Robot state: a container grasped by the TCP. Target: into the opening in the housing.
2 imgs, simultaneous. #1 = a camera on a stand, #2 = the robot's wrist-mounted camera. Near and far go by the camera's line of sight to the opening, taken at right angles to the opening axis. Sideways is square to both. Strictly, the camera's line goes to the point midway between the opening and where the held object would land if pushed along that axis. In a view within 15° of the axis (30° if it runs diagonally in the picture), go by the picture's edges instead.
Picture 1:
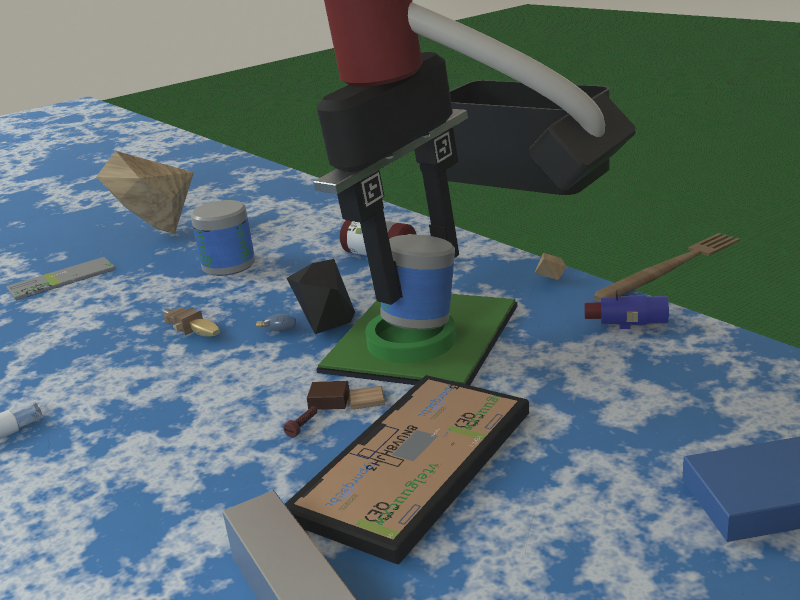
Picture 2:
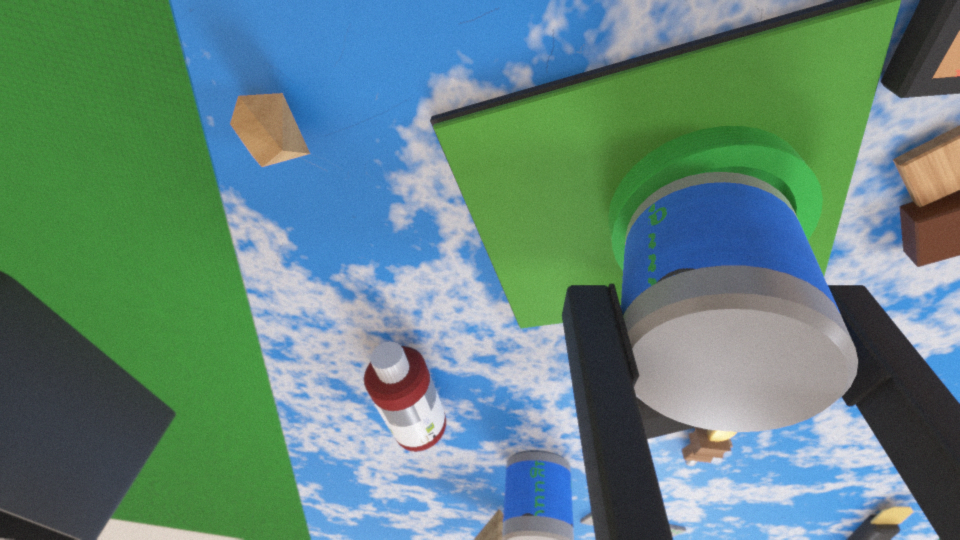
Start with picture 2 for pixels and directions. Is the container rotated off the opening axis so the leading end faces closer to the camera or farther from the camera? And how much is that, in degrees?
farther, 9°
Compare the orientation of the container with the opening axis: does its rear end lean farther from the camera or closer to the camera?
closer
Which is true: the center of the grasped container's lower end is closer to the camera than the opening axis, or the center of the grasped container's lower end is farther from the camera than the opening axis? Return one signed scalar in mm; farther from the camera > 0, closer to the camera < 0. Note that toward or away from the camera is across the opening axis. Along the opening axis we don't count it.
-3.2
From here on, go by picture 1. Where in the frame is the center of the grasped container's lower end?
(414, 318)
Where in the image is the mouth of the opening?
(409, 326)
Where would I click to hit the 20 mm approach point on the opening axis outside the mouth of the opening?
(407, 298)
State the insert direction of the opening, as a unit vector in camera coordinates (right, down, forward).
[0.10, 0.90, 0.43]
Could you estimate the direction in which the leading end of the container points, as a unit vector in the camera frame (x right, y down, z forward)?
[-0.07, 0.94, 0.33]
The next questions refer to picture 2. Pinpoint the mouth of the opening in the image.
(710, 232)
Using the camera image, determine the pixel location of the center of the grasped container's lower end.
(704, 237)
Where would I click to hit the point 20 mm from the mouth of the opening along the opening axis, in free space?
(731, 279)
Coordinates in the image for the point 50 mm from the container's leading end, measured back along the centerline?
(727, 376)
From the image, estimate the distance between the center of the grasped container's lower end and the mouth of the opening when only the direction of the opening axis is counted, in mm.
4.5 mm
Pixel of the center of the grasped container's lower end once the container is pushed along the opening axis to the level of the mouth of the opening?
(700, 227)
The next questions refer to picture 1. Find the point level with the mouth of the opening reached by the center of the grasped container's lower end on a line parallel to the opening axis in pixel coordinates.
(415, 324)
